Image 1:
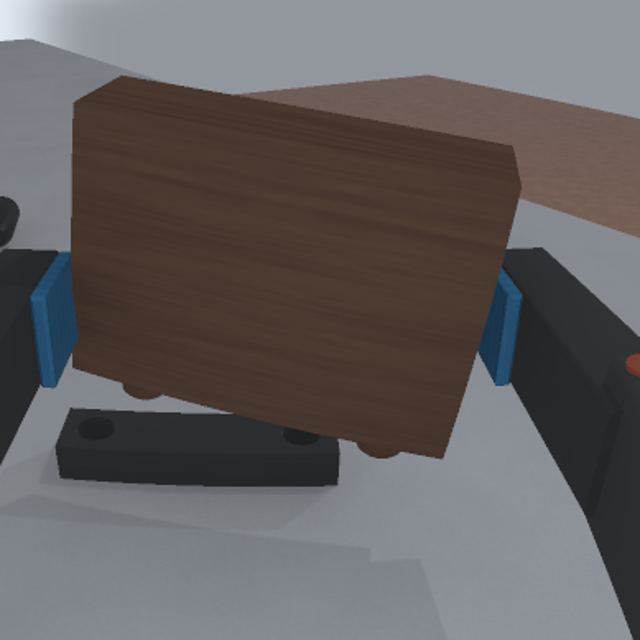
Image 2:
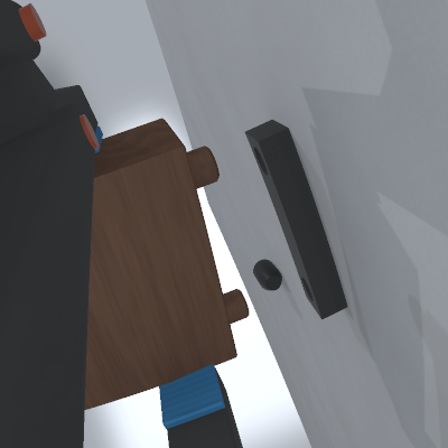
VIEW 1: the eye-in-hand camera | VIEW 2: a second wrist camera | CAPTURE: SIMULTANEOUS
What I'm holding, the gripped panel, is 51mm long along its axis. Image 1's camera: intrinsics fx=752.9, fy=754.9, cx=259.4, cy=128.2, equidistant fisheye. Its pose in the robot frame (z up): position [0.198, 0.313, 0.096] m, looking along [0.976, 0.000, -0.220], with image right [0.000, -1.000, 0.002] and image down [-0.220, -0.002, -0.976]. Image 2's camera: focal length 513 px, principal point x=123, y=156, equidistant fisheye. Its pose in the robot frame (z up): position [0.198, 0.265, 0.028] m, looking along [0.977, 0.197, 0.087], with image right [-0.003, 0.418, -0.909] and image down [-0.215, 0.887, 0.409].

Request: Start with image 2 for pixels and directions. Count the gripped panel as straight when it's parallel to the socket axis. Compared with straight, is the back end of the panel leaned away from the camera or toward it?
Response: Toward the camera

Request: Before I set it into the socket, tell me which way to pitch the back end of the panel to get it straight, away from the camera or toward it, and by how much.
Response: Away from the camera by 8°

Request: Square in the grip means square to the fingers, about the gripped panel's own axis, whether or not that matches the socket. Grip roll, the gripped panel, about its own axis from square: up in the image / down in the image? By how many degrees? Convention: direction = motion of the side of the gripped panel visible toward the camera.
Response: down, 14°

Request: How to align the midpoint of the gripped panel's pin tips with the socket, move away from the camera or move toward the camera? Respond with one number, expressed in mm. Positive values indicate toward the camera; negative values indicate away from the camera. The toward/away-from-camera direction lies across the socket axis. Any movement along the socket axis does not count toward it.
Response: -20.4

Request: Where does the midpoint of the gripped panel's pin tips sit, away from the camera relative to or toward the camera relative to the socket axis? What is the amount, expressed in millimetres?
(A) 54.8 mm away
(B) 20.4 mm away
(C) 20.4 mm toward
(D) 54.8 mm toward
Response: C

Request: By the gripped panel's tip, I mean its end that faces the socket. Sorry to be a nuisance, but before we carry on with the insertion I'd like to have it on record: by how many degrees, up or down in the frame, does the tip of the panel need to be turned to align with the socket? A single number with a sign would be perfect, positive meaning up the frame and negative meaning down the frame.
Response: +3°

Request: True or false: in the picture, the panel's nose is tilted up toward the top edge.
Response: False

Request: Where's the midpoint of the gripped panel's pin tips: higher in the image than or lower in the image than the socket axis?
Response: higher

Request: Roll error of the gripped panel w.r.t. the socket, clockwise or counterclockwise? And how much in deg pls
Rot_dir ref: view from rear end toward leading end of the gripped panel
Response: clockwise, 14°

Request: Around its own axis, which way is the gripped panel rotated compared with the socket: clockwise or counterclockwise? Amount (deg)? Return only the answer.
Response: clockwise, 14°
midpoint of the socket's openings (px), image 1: x=198, y=432
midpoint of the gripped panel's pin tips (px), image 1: x=258, y=418
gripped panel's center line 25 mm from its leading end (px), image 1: x=276, y=291
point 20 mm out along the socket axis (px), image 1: x=194, y=344
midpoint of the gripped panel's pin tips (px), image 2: x=230, y=239
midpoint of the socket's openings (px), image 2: x=286, y=229
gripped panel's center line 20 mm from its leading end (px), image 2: x=146, y=271
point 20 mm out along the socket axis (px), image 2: x=217, y=260
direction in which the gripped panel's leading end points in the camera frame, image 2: [0.94, -0.33, 0.04]
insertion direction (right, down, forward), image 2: [0.91, -0.41, -0.09]
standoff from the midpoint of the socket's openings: 15.4 mm
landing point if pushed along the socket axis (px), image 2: x=292, y=211
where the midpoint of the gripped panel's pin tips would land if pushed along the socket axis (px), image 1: x=258, y=488

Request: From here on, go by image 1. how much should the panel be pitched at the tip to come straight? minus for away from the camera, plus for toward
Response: +7°

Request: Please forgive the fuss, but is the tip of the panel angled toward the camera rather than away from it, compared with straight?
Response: No

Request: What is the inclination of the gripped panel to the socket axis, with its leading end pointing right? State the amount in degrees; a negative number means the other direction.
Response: -6

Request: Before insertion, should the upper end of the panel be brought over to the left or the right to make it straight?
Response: left
